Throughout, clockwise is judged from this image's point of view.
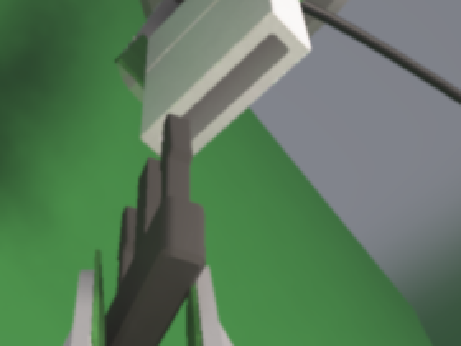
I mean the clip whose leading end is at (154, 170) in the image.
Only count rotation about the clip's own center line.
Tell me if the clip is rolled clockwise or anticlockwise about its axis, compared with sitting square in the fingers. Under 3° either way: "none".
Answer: clockwise
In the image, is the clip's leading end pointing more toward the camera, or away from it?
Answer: away
